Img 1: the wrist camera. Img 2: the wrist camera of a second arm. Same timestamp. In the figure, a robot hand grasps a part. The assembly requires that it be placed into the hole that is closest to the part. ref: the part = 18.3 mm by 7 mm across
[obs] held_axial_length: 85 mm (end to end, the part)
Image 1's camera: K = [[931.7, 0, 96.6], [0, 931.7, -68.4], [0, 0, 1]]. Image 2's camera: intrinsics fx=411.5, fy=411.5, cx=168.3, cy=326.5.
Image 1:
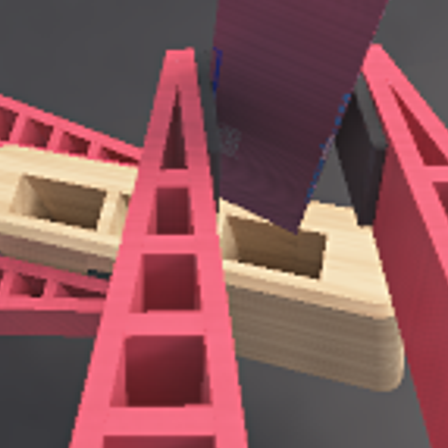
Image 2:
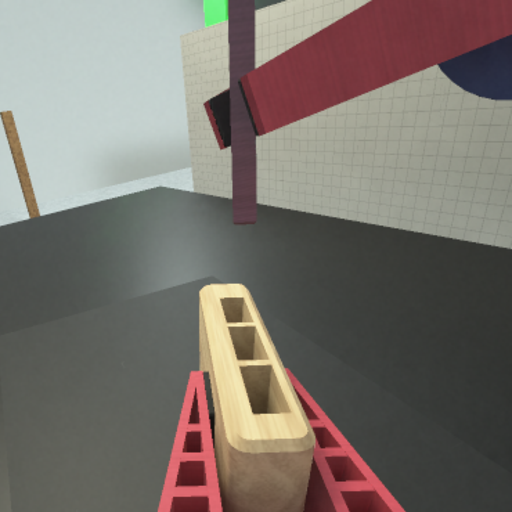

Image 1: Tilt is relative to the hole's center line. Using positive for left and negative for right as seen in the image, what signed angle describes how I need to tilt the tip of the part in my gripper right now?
-11°

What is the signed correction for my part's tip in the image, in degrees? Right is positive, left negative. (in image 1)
11°

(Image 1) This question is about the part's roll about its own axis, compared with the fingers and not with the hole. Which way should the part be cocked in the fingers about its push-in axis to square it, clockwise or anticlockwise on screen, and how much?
anticlockwise, 28°

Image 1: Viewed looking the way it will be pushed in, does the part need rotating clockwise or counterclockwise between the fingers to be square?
counterclockwise

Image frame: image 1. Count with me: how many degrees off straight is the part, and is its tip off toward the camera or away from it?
3 degrees, away from the camera.

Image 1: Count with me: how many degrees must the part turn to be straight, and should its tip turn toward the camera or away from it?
3 degrees, toward the camera.

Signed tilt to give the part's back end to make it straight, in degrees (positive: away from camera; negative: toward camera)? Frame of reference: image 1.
+3°

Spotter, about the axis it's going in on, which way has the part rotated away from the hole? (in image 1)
Clockwise

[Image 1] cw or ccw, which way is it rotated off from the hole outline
cw

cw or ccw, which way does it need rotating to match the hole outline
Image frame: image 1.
ccw

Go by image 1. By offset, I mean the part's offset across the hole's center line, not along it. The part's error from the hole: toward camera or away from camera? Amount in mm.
Toward camera, 1.8 mm.
